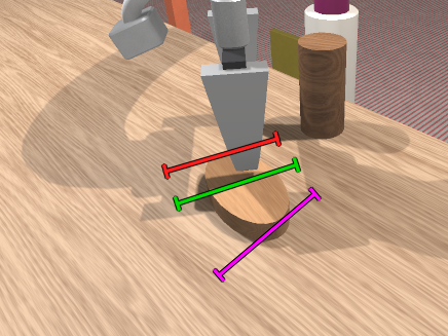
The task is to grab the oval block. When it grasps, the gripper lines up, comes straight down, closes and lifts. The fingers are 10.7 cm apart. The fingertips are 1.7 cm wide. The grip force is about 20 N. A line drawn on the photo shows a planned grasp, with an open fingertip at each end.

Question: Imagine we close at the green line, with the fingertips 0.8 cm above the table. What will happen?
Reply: It's held firmly, and lifts cleanly.
